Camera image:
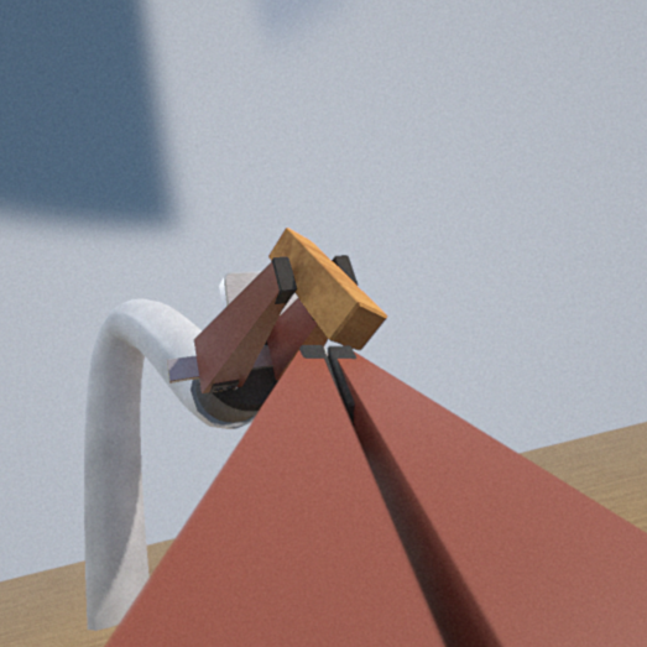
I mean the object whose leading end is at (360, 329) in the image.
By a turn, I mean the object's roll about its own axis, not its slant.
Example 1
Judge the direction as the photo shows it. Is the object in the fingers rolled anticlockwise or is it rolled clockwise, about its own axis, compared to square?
Clockwise

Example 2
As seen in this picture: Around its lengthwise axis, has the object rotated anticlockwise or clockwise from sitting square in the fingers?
Clockwise

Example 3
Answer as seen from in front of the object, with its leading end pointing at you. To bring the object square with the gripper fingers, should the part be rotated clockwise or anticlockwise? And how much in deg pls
27 degrees anticlockwise

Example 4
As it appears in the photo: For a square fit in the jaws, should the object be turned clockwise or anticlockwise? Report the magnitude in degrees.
27 degrees anticlockwise
